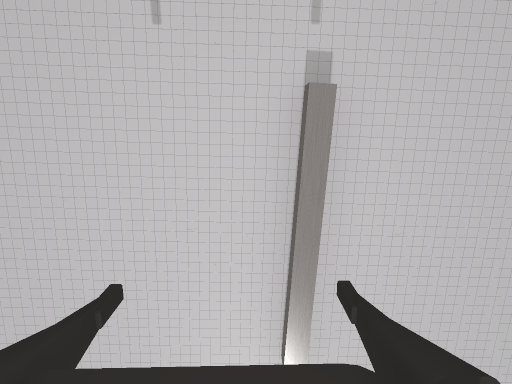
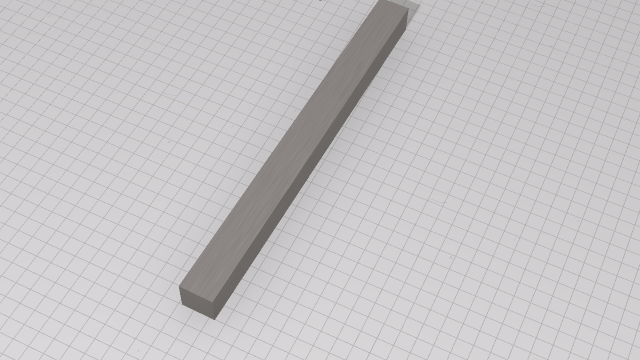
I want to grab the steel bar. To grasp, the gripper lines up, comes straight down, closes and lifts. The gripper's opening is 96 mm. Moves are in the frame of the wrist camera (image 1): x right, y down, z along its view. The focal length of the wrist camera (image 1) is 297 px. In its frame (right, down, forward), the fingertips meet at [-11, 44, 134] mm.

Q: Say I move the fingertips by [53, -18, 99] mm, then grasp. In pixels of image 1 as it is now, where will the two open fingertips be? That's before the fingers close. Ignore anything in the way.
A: [247, 226] and [369, 224]

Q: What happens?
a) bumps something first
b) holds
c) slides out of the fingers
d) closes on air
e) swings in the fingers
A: b

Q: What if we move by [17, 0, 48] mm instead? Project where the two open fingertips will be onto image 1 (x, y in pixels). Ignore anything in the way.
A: [185, 265] and [342, 262]
